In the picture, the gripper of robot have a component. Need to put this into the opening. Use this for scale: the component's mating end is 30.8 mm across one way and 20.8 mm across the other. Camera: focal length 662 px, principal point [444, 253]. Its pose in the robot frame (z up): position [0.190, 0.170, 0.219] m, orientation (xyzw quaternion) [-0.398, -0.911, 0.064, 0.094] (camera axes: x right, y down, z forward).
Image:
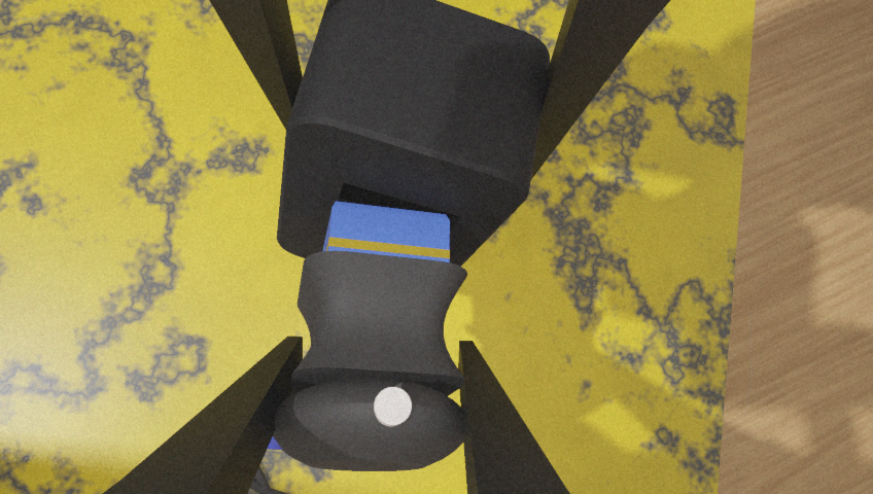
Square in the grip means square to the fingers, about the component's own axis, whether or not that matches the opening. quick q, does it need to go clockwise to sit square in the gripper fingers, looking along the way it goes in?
no

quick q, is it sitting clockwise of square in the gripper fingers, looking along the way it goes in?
yes

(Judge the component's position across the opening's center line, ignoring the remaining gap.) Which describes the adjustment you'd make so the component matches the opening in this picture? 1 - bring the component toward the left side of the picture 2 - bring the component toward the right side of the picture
2

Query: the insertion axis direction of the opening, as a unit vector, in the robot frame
[-0.86, -0.49, -0.16]

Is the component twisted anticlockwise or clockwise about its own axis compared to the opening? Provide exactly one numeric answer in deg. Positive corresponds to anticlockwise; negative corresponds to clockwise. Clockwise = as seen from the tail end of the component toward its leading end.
+1

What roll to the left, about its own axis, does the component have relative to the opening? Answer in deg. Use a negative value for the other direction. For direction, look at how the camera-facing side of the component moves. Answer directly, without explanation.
+1

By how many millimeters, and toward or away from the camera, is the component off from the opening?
3.2 mm toward the camera.

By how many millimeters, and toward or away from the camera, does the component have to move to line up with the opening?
3.2 mm away from the camera.

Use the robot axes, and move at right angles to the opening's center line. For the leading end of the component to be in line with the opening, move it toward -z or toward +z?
-z

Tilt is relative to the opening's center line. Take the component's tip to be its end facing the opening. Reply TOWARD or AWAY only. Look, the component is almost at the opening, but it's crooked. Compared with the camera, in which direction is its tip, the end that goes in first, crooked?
AWAY

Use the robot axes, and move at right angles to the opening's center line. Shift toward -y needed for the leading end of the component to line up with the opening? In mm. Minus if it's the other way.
-1.1

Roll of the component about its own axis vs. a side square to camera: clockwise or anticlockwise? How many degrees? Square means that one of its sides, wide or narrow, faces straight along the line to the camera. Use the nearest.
8° clockwise

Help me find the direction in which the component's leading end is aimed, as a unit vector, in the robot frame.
[-0.75, -0.63, -0.18]

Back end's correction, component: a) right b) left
b
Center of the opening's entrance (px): [386, 230]
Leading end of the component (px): [378, 238]
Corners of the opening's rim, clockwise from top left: [343, 182], [460, 216], [420, 267], [325, 241]
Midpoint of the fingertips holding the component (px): [380, 352]
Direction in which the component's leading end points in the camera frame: [0.01, -0.93, 0.37]
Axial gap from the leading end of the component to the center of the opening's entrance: 3.5 mm
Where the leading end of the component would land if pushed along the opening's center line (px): [382, 223]
